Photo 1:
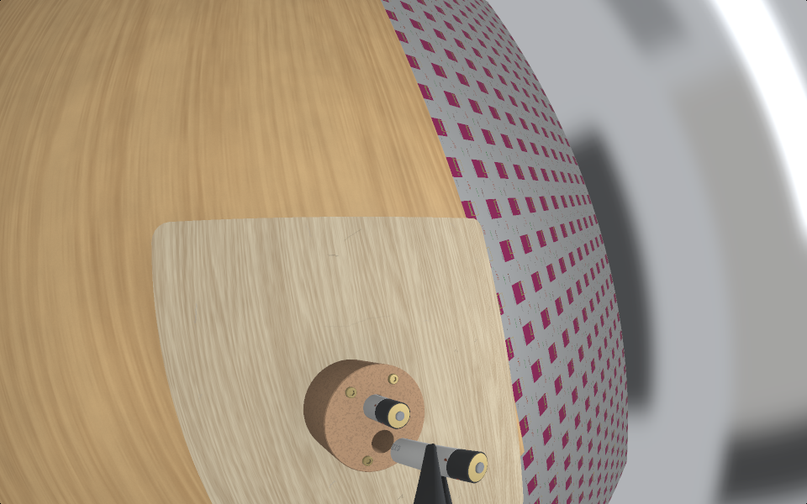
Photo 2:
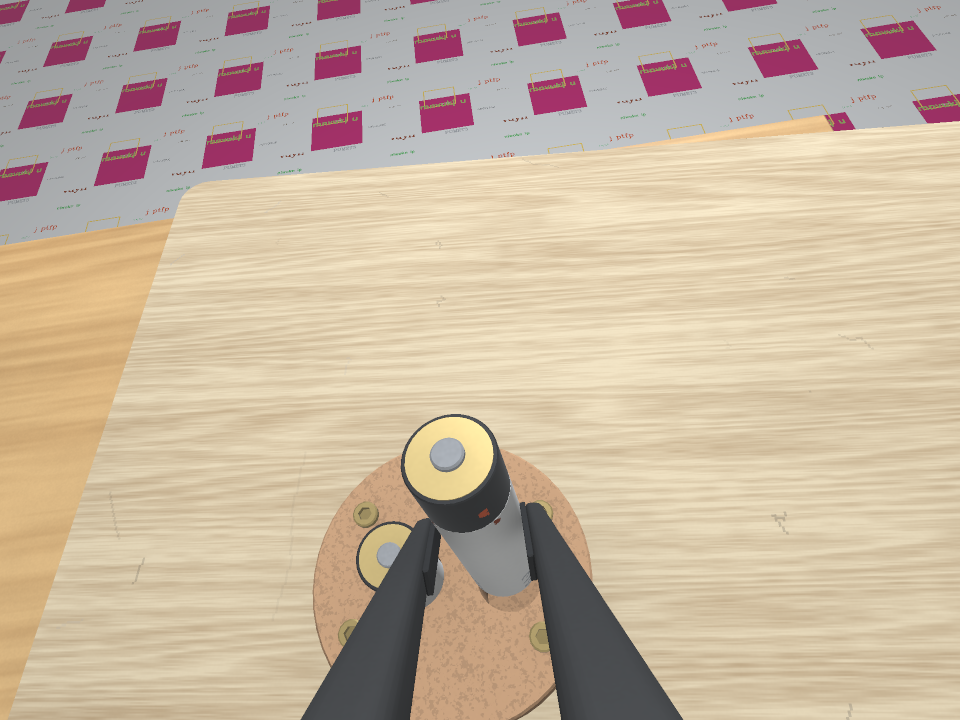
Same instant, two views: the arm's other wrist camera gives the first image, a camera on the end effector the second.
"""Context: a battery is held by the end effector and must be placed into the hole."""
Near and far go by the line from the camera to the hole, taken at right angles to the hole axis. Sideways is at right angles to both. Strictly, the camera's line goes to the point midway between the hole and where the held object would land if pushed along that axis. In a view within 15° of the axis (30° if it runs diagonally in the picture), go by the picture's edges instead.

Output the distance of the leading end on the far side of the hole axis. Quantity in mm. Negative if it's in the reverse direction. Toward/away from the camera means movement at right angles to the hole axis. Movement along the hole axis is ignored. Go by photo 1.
+0.1

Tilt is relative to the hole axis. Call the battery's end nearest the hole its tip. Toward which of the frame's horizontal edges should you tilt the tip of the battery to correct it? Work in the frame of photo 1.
Toward the top edge
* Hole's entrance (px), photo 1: (383, 441)
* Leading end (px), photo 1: (400, 450)
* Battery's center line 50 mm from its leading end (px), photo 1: (478, 467)
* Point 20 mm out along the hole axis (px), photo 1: (403, 452)
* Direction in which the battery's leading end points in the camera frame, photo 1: [-0.64, 0.32, 0.70]
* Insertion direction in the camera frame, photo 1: [-0.59, 0.23, 0.78]
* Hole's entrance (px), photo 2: (509, 577)
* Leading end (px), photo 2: (503, 561)
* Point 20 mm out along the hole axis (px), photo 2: (503, 559)
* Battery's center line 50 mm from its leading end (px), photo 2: (448, 456)
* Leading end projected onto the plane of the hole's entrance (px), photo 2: (509, 576)
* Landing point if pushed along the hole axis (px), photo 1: (383, 441)

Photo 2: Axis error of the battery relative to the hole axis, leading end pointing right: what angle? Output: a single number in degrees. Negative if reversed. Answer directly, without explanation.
+5

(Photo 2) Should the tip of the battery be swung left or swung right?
It should be swung left.

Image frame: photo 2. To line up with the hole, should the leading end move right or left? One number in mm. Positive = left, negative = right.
0.0

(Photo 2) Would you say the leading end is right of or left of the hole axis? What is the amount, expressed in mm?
0.0 mm
